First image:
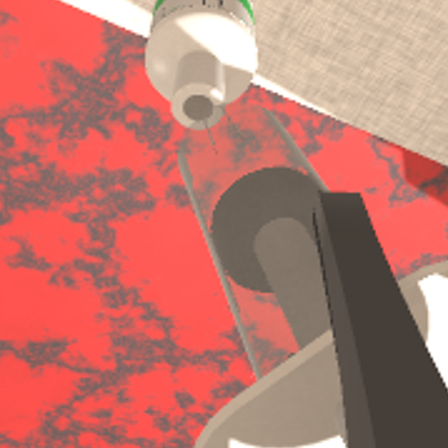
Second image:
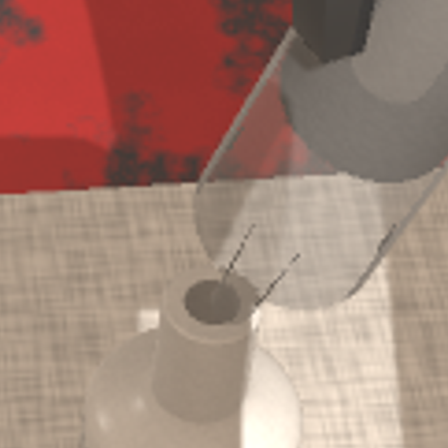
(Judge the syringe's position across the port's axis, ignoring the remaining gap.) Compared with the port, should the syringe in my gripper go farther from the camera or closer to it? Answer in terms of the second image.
It should go farther from the camera.
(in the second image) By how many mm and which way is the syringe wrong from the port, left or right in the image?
2.1 mm right
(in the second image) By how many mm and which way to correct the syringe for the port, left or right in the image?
2.1 mm left
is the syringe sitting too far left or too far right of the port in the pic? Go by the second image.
too far right
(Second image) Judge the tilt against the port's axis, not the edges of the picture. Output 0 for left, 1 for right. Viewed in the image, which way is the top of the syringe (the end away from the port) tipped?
1
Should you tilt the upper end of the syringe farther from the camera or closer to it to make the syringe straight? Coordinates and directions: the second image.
farther
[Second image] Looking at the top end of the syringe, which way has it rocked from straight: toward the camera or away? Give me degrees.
Toward the camera, 5.2°
